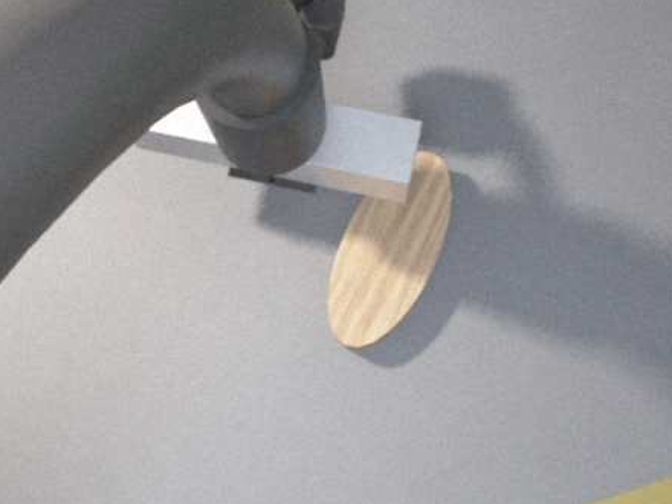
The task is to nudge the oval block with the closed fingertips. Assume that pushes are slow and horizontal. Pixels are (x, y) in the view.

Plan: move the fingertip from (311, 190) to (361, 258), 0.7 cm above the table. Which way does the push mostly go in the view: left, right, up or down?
down

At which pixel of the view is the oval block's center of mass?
(389, 252)

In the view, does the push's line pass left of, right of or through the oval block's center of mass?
Left of it

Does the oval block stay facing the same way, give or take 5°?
No
